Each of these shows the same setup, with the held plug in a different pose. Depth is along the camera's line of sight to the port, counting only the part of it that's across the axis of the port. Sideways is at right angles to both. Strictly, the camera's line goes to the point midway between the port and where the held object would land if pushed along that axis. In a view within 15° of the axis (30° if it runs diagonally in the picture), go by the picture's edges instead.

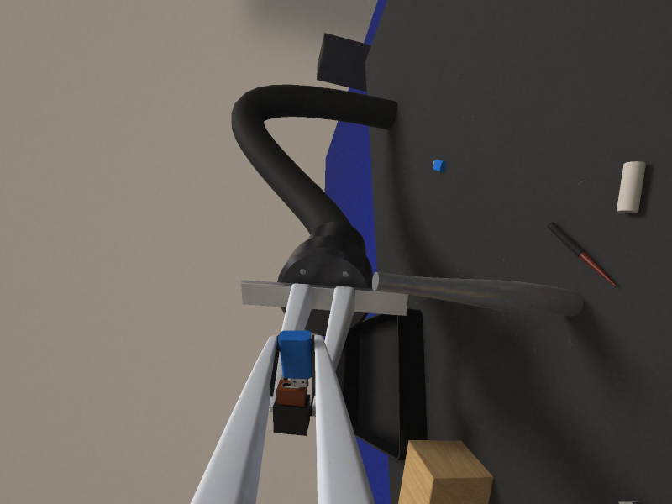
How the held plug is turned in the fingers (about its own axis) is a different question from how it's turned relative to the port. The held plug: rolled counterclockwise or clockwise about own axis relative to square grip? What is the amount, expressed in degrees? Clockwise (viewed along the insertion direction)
Clockwise, 7.7°
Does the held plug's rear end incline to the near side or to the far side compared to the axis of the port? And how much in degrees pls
Near side, 4.5°
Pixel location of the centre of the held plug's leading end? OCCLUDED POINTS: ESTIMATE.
(299, 385)
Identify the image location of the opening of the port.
(291, 385)
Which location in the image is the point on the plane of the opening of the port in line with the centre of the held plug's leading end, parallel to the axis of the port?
(299, 387)

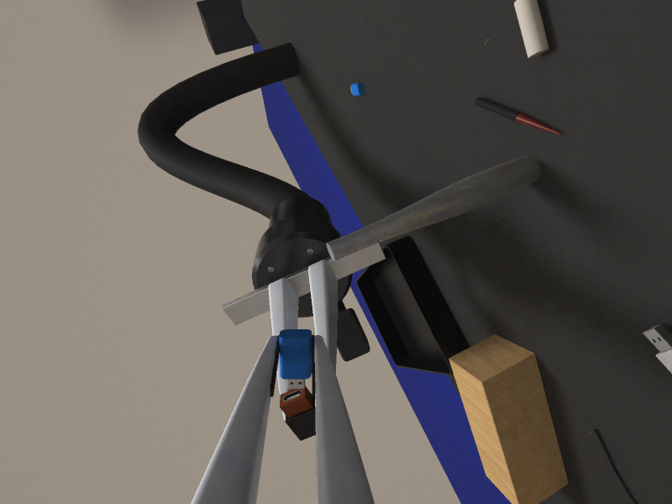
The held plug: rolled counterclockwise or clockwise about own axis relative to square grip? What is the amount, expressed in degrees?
0.0°
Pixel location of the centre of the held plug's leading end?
(296, 387)
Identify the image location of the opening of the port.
(292, 395)
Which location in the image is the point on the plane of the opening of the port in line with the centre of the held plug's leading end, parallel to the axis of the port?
(299, 392)

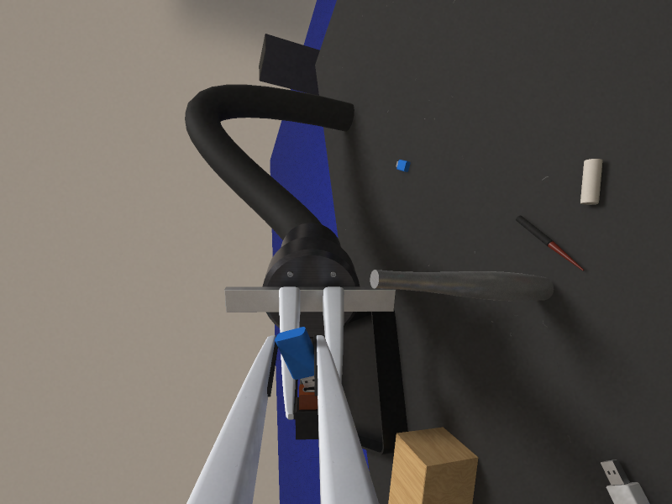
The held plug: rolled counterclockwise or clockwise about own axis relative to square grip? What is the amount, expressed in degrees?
Clockwise, 10.7°
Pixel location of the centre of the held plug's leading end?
(313, 384)
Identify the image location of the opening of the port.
(313, 389)
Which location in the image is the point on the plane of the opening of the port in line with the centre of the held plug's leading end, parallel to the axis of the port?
(313, 389)

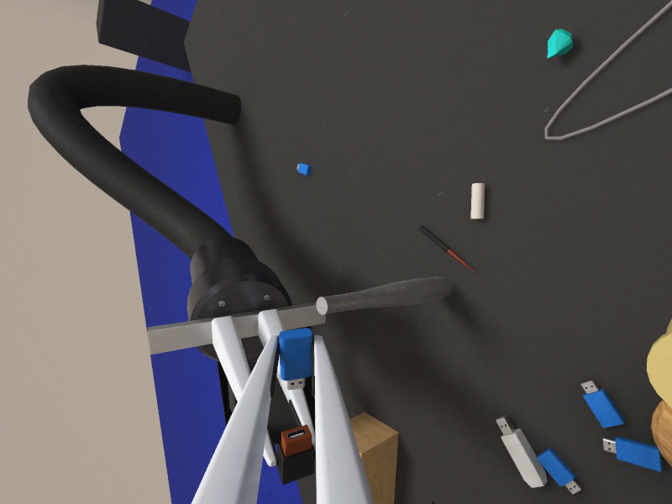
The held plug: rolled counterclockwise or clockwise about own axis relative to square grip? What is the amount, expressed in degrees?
Counterclockwise, 12.7°
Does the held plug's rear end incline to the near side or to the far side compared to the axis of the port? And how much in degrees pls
Far side, 1.7°
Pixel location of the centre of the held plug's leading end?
(296, 387)
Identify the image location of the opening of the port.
(296, 433)
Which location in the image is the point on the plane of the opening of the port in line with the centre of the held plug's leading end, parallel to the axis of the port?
(294, 429)

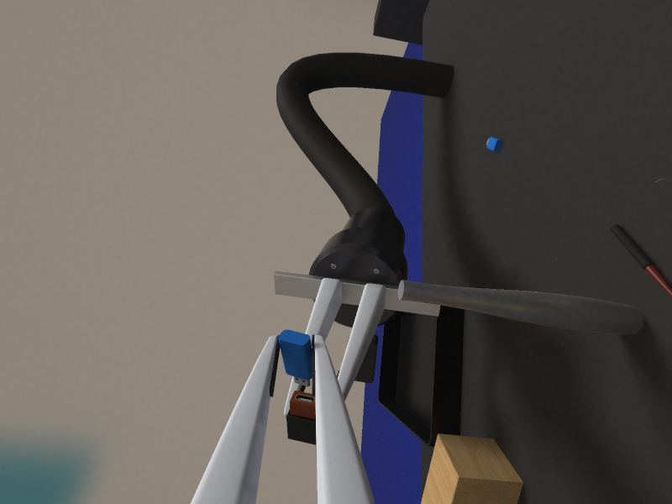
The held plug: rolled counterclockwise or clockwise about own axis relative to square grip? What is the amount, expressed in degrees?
Clockwise, 28.5°
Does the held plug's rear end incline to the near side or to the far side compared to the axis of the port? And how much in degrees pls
Near side, 3.3°
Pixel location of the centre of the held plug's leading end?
(302, 383)
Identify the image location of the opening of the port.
(304, 398)
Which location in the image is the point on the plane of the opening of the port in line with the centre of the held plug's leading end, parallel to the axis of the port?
(303, 397)

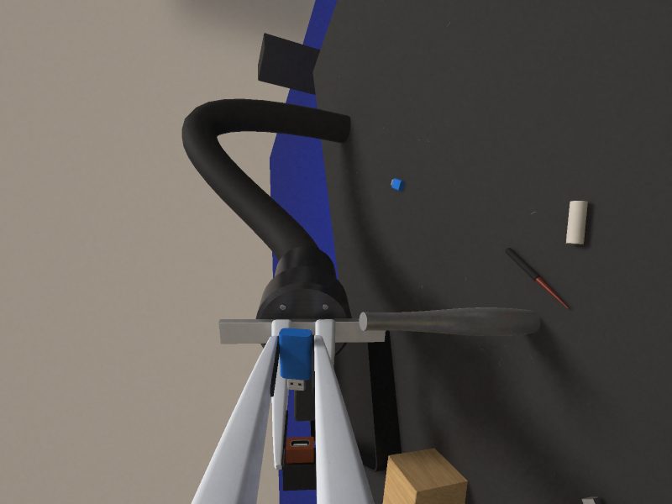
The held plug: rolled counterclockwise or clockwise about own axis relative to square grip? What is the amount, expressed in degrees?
Clockwise, 11.9°
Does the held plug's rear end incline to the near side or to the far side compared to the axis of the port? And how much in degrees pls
Far side, 3.6°
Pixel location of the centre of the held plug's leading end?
(296, 388)
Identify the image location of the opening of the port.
(300, 443)
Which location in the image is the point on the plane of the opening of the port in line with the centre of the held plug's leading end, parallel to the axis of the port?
(296, 440)

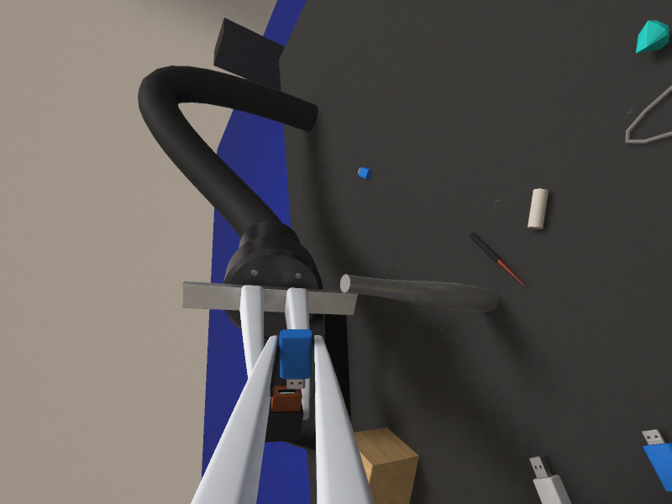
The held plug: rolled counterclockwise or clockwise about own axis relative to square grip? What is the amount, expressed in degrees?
0.0°
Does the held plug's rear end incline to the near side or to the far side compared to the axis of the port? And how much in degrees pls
Near side, 1.2°
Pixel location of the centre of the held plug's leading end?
(296, 387)
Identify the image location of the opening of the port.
(287, 391)
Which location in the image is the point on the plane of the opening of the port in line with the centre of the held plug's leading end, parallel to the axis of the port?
(295, 391)

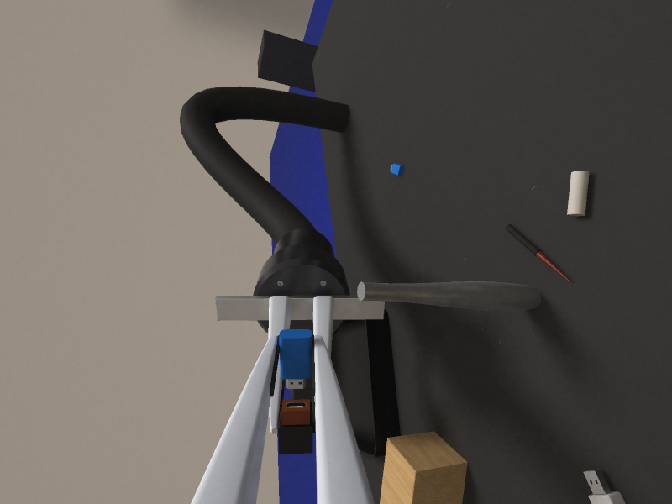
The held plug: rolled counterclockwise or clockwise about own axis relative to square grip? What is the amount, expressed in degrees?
0.0°
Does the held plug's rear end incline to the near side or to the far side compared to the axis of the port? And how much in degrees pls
0.0°
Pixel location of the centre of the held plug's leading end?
(296, 387)
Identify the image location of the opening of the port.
(296, 405)
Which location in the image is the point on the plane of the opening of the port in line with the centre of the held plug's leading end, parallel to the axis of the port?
(296, 405)
